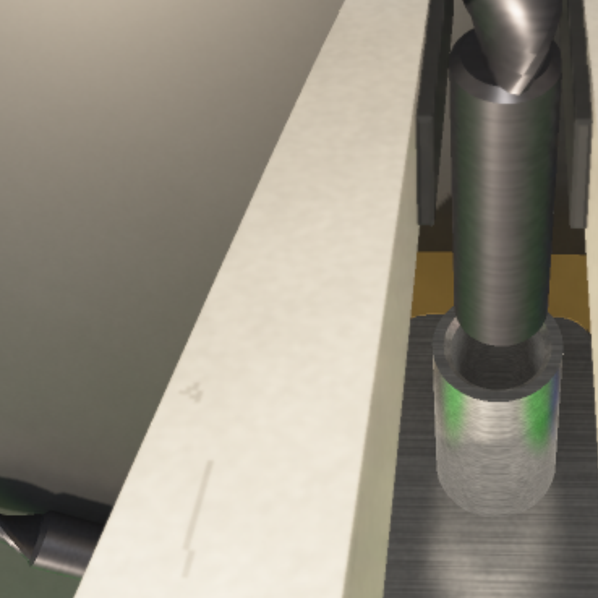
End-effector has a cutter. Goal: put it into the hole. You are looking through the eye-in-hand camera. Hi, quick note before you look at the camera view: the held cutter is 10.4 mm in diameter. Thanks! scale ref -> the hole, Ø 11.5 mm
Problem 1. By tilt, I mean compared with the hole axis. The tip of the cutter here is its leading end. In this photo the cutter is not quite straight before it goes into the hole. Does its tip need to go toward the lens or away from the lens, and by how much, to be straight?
Toward the lens, 3°
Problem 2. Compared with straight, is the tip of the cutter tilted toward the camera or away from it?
The tip is tilted 3° away from the camera.
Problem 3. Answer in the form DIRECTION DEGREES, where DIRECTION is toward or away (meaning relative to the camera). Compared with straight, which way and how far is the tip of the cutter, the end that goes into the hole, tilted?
away 3
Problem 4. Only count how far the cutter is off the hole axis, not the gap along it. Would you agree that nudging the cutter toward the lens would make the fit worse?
Yes
